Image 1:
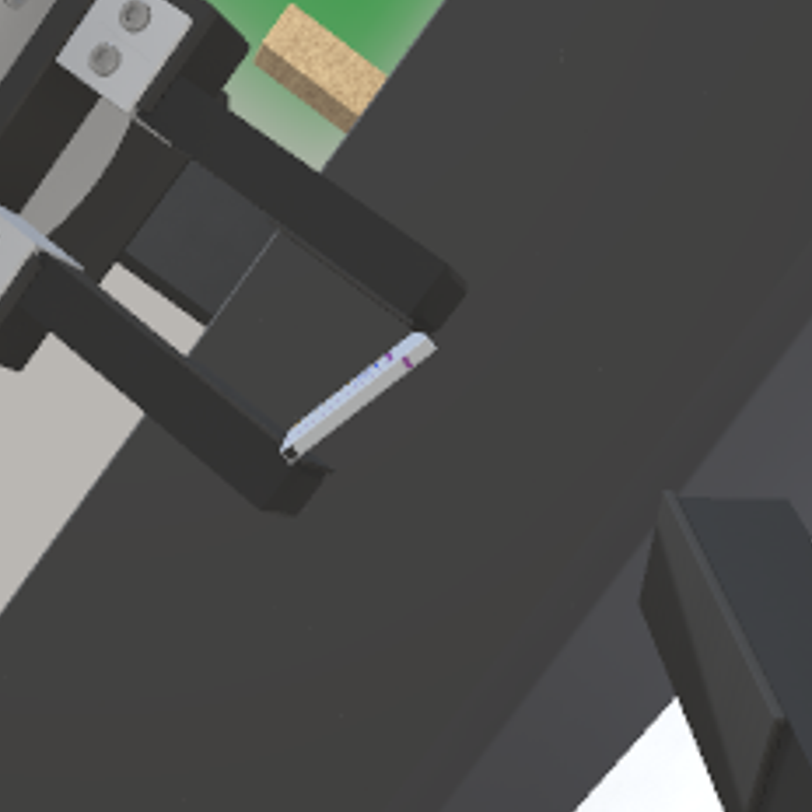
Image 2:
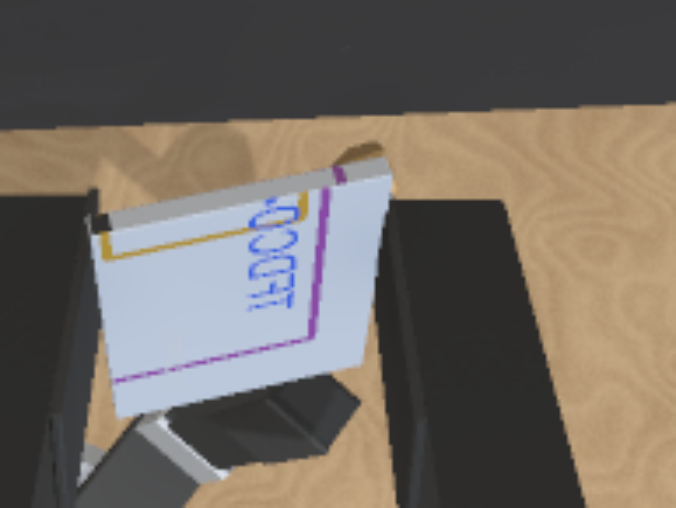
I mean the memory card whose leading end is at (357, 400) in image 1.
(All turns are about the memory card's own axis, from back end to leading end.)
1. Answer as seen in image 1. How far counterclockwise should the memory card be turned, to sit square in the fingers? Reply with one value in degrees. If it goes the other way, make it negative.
+15
